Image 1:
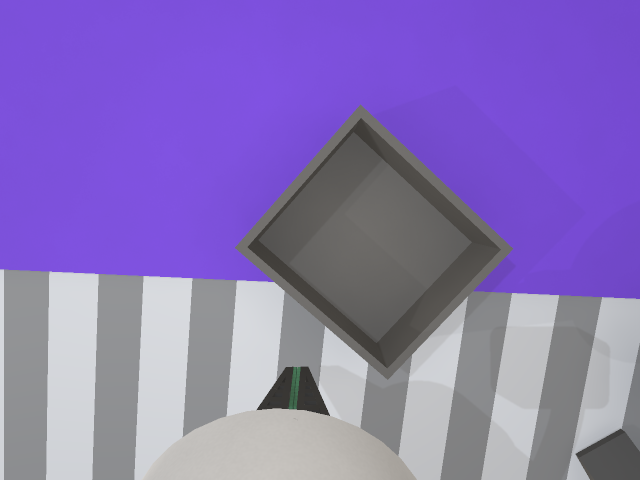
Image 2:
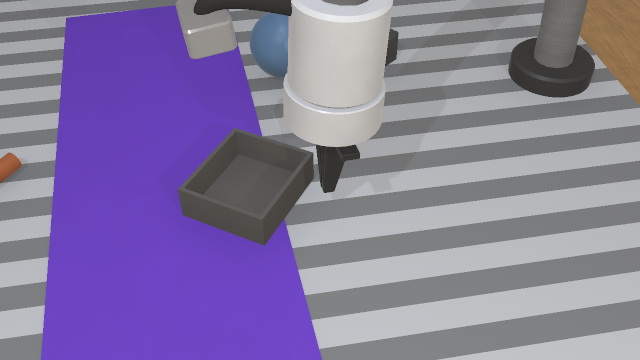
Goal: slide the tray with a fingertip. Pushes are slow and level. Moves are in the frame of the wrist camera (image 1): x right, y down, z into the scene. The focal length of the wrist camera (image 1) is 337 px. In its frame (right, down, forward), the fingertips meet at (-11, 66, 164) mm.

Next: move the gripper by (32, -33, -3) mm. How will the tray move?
It slides, and turns counterclockwise by about 10° (seen from above).

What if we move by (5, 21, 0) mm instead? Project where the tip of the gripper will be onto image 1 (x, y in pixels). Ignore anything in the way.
(308, 419)
